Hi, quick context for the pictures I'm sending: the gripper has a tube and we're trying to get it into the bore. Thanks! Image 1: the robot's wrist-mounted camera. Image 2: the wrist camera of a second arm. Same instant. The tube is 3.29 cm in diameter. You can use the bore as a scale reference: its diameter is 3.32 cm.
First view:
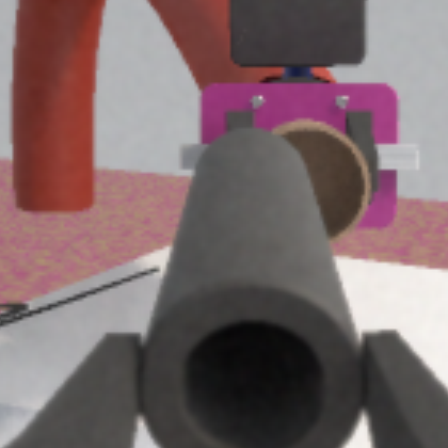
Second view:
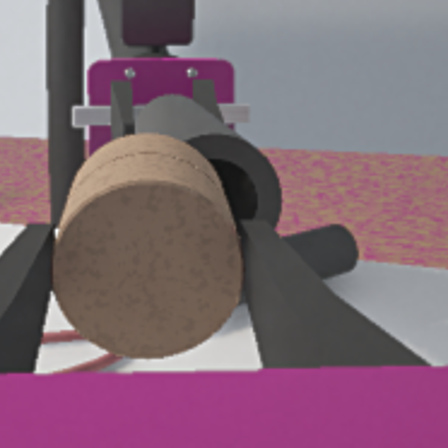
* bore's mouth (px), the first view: (306, 187)
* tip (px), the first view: (250, 185)
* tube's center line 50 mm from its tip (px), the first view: (251, 229)
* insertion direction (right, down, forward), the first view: [-0.01, -0.16, 0.99]
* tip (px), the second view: (214, 202)
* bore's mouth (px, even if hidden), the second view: (147, 208)
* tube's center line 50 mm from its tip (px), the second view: (193, 167)
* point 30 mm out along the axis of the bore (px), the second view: (146, 172)
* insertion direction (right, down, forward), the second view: [0.03, 0.26, -0.97]
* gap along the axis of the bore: 2.1 mm
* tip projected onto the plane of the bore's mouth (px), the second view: (214, 205)
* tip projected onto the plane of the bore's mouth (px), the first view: (250, 184)

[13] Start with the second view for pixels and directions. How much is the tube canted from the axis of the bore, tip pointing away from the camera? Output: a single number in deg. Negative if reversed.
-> -6.3

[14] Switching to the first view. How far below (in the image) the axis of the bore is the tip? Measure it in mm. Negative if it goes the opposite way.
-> -0.7
